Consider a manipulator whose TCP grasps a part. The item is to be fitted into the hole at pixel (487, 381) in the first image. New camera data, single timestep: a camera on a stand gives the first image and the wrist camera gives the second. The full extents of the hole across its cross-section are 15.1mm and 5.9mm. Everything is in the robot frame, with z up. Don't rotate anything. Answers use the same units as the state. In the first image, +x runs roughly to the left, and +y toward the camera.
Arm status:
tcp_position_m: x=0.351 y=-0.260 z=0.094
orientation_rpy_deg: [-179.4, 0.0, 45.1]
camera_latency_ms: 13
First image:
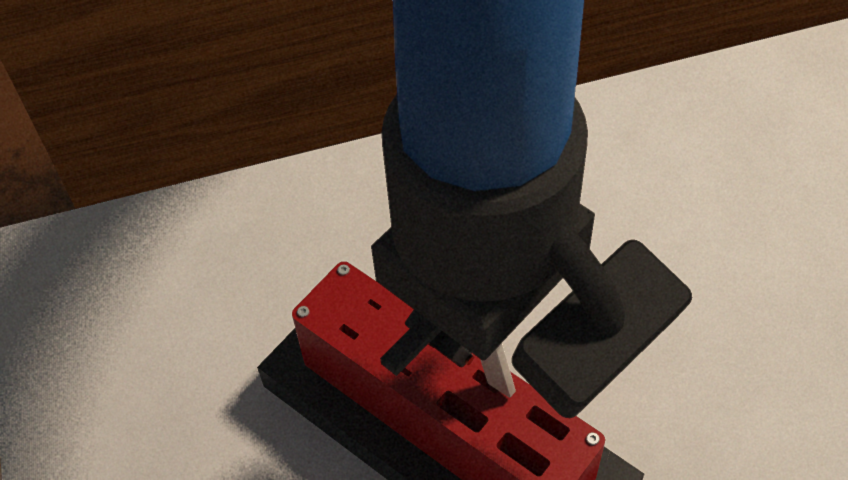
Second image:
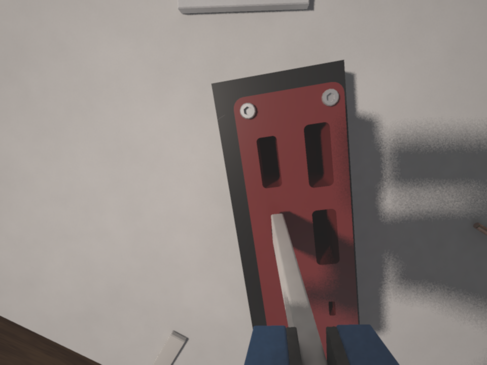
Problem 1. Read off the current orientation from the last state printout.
[-179.4, 0.0, 45.1]
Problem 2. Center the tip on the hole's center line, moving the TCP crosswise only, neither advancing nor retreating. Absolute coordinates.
x=0.357 y=-0.266 z=0.094
